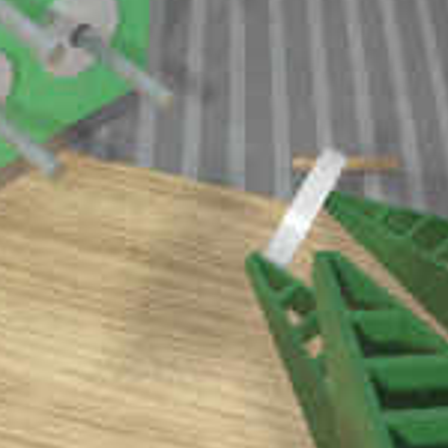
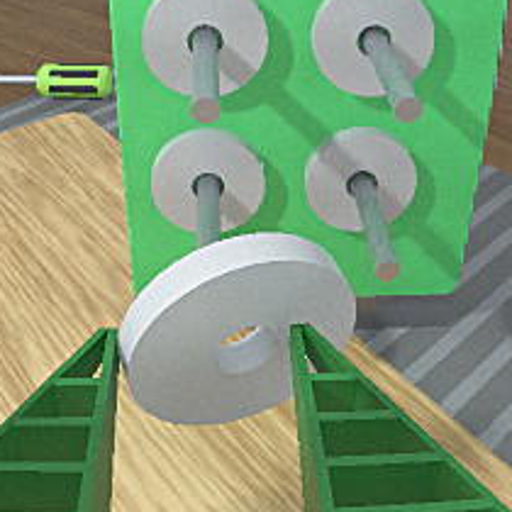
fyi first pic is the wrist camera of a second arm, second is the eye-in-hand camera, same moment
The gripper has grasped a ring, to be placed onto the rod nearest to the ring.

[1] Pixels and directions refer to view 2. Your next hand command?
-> Tilt the ring's back end 18 degrees to the left and 9 degrees nearer to the camera, pivoting on its leading end. Shift the ring 4.1 mm to the left and 6.1 mm further from the camera. Then slide it straight on.
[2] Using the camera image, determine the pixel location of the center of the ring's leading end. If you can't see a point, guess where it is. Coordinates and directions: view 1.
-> (290, 211)
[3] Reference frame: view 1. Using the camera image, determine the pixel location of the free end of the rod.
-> (56, 55)
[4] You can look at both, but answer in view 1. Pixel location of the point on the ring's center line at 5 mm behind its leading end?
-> (305, 220)
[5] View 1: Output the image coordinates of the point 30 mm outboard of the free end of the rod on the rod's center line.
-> (118, 104)
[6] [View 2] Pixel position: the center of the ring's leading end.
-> (232, 321)
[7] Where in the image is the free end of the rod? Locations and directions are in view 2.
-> (206, 111)
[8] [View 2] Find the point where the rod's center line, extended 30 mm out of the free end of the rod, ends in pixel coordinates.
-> (206, 165)
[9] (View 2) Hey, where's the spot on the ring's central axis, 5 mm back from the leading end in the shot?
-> (241, 342)
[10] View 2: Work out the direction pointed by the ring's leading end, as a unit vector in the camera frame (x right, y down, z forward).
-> [-0.33, -0.70, 0.64]
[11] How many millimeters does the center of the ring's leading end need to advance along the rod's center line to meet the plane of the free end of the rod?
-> 96.0 mm
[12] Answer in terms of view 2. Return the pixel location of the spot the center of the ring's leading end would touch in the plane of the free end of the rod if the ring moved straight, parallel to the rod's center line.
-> (220, 90)
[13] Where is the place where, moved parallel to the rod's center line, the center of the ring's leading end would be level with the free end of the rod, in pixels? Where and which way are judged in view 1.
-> (66, 35)
